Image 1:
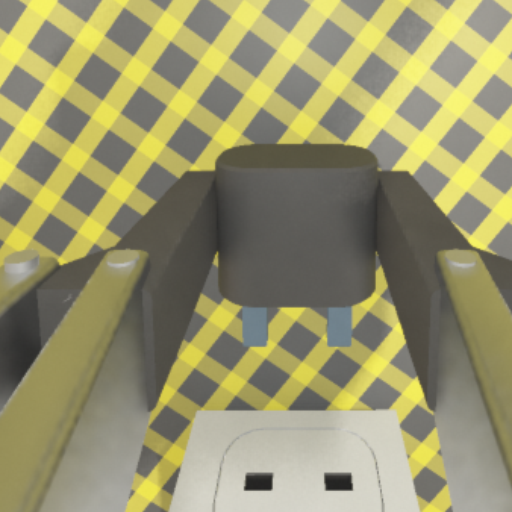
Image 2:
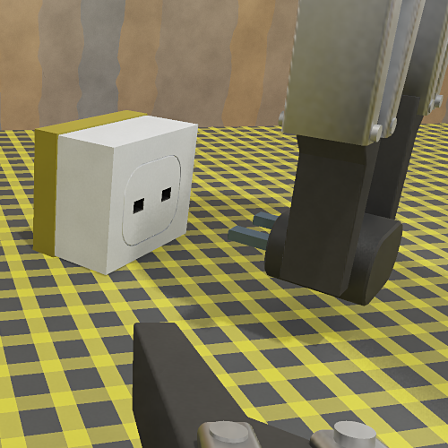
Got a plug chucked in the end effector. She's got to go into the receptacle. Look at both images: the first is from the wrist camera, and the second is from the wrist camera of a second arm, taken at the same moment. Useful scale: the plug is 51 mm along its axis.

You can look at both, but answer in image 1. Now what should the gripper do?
It's lined up and straight, so slide it straight in.
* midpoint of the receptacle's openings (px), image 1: (298, 481)
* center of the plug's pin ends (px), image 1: (297, 342)
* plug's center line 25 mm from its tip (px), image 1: (297, 253)
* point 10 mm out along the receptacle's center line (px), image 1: (298, 449)
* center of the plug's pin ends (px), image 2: (243, 224)
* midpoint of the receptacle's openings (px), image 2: (152, 200)
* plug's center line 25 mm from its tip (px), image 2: (307, 242)
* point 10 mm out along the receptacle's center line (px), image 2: (173, 205)
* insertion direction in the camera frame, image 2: [-0.76, -0.26, 0.60]
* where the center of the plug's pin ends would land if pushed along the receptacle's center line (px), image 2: (152, 200)
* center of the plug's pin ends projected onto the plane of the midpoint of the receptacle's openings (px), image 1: (298, 481)
